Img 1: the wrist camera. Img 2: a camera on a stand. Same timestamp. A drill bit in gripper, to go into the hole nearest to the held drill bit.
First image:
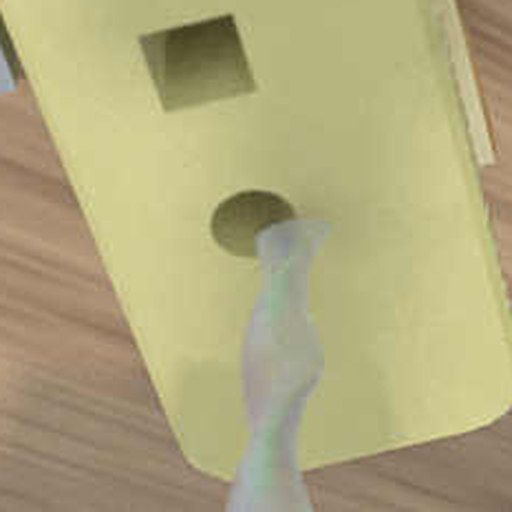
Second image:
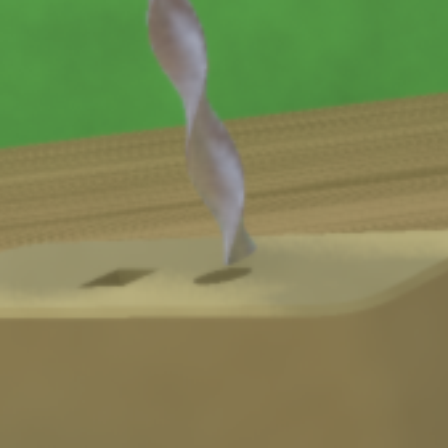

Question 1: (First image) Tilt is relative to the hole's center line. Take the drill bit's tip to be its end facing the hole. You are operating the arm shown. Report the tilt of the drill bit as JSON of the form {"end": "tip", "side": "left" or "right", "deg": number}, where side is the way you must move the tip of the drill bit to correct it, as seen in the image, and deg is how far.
{"end": "tip", "side": "left", "deg": 6}

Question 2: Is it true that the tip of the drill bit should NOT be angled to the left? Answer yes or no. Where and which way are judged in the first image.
no

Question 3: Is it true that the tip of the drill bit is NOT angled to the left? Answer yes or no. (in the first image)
yes

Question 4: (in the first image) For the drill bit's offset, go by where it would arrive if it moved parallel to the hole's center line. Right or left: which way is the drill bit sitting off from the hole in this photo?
right
